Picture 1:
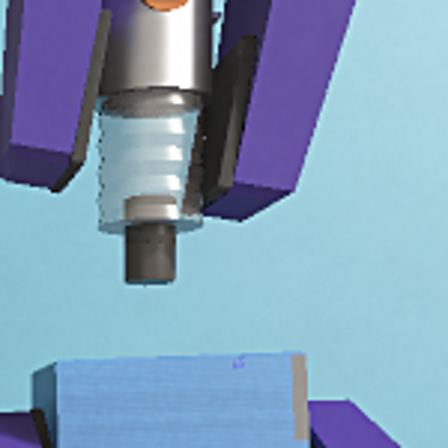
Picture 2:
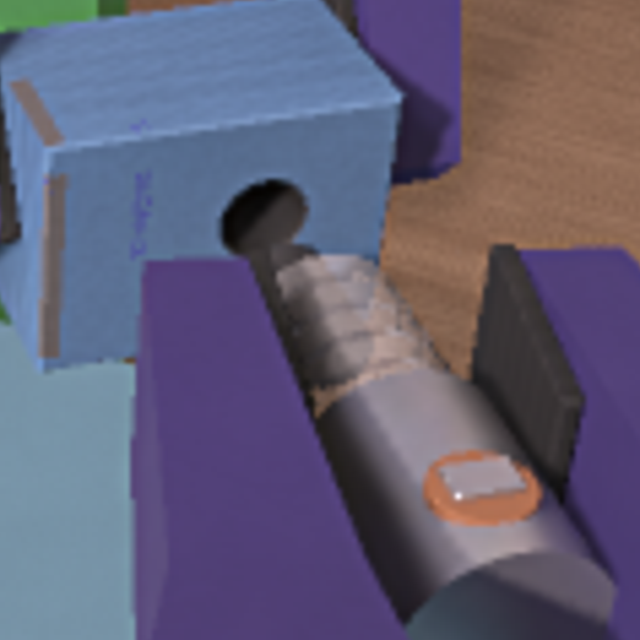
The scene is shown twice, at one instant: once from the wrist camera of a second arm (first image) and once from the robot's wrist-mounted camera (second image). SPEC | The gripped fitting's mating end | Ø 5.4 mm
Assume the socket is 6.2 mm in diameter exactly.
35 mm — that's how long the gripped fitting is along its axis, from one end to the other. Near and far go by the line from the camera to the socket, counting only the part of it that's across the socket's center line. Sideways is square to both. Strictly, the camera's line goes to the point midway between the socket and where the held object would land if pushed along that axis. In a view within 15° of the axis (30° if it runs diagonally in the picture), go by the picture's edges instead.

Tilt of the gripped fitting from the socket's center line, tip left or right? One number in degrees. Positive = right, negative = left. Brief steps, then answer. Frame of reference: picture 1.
Tip at (149, 282)
20 mm back along its center line: (150, 96)
If it were straight, that would be at (142, 96)
The difference has a component of 8.3 px right
At about 9.67 px/mm, that's 8.3 / 9.67 = 0.9 mm
Its back end leans asin(0.9 / 20) = 3° that way, so its tip points left
Answer: -3
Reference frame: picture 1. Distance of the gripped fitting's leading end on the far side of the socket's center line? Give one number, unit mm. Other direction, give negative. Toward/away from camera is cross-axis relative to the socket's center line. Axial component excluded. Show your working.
Picture 1: tip at (149, 282), socket at (131, 362)
Picture 2: tip at (284, 275), socket at (263, 219)
Let g be the gap along the axis, d the offset away from picture 1's camera, and s the offset to the right in picture 1
s ≈ 2.2 mm
In picture 1 it looks 8.5 mm out along the axis: 1.0 g - 0.06 d = 8.5
In picture 2 it looks -0.9 mm across the axis (right is positive): -0.71 d - 0.7 s = -0.9
Solving: g = 8.4 mm, d = -0.9 mm
Answer: -0.9
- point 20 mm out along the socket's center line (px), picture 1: (124, 178)
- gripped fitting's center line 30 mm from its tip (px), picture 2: (466, 576)
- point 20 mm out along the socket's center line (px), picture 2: (381, 390)
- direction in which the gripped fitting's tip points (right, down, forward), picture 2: [-0.19, -0.58, 0.80]
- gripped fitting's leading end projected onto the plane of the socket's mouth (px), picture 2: (238, 207)
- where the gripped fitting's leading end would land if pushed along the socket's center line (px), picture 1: (152, 361)
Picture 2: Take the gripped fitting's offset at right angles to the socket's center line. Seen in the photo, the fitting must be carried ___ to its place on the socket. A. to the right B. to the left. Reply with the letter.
A
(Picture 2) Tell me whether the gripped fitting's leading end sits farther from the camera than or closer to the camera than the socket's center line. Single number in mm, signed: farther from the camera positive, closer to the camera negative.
-2.2
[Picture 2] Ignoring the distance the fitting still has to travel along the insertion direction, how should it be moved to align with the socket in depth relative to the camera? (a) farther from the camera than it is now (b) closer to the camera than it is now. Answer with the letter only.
a
